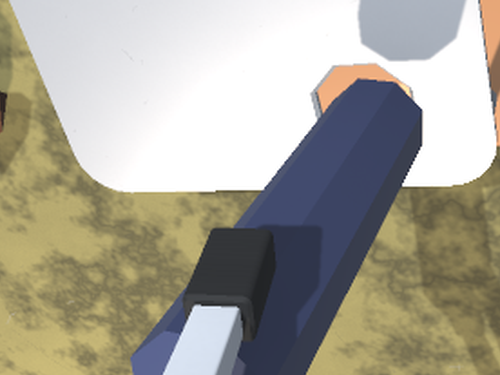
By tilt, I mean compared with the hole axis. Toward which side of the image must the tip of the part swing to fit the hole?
Left

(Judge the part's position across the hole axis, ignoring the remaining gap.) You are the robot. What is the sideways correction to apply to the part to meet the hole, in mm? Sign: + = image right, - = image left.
-4 mm

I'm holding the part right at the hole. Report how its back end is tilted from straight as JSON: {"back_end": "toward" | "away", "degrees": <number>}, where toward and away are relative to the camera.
{"back_end": "toward", "degrees": 4.5}

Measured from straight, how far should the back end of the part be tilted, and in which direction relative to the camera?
4.5°, away from the camera

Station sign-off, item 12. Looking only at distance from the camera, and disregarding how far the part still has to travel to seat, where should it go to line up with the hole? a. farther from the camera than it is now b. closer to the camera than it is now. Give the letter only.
a

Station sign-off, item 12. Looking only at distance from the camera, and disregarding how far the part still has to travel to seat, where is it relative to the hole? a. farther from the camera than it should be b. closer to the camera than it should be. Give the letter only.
b
